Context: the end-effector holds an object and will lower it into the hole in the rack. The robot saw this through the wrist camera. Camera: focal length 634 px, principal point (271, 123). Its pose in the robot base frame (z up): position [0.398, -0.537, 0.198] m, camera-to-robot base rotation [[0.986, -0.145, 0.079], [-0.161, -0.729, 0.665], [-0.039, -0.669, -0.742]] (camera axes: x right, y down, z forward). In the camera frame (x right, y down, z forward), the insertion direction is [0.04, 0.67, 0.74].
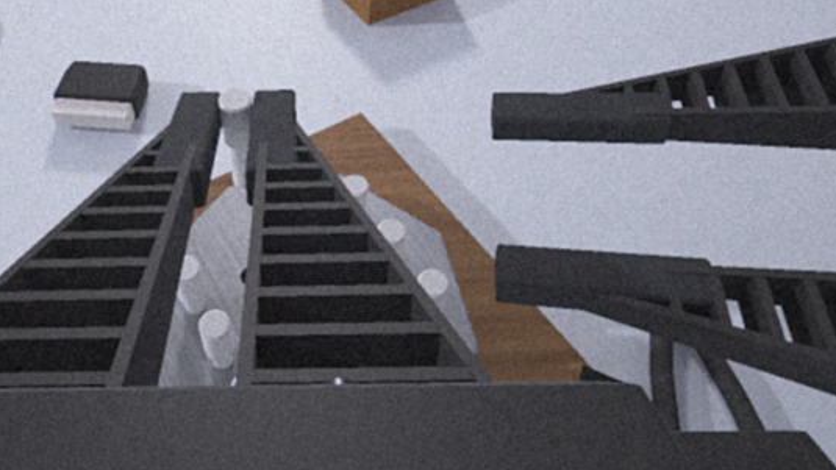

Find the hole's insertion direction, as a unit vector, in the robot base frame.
[0.00, 0.00, -1.00]
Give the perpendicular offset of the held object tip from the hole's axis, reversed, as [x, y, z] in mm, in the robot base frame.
[-2.0, -10.4, 0.0]
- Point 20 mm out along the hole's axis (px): (245, 241)
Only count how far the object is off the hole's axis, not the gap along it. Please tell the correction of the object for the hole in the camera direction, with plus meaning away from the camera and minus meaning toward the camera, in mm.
-10 mm
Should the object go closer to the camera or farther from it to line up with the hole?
Closer
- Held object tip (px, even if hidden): (244, 181)
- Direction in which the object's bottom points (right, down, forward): [0.03, 0.66, 0.75]
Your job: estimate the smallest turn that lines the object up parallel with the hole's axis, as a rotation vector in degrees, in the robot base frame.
[-1, 0, 0]
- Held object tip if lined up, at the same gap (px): (242, 213)
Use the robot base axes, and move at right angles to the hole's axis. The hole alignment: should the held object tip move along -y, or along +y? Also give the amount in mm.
-y, 10 mm
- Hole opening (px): (250, 276)
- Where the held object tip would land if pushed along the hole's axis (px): (252, 245)
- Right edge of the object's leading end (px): (253, 180)
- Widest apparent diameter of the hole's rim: 21 px
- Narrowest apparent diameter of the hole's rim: 19 px
